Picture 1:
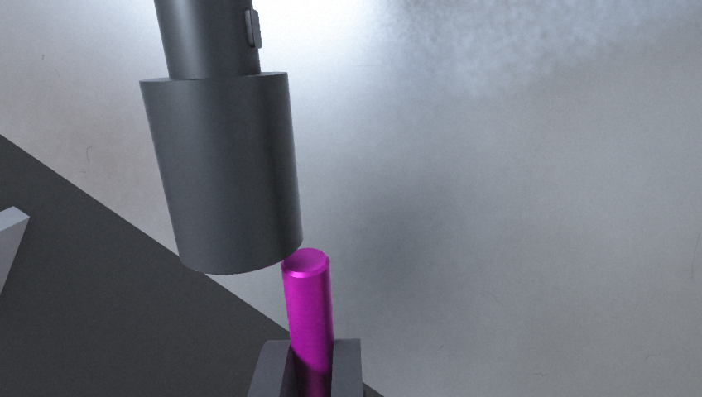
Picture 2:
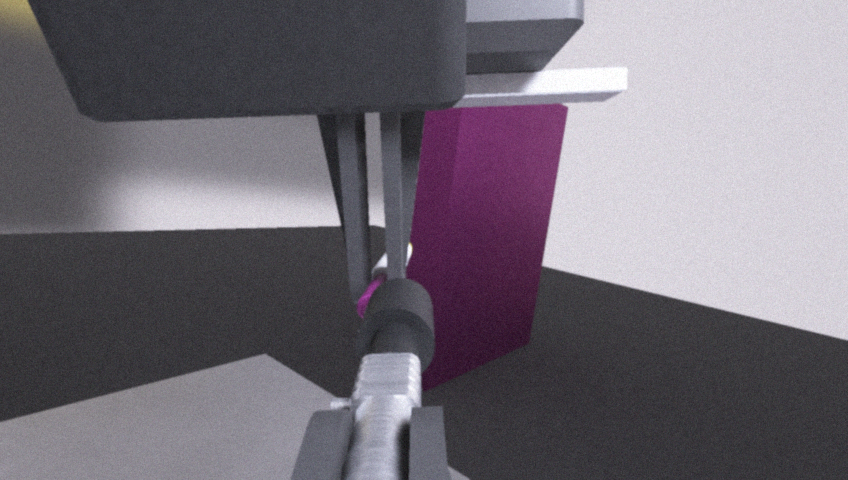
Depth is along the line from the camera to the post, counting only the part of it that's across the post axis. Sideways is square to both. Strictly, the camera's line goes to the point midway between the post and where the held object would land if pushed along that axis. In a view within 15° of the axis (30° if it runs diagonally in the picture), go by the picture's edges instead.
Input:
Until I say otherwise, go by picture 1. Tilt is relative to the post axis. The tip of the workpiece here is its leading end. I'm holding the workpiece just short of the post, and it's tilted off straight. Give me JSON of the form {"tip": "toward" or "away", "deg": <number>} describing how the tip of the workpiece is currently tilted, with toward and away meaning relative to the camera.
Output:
{"tip": "toward", "deg": 6}
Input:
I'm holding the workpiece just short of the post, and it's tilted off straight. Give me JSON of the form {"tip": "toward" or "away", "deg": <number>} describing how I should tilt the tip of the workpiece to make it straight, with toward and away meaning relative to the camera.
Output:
{"tip": "away", "deg": 6}
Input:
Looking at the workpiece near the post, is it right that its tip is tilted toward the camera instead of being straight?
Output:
Yes
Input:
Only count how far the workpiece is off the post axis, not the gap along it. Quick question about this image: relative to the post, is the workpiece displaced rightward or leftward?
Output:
It's displaced leftward.
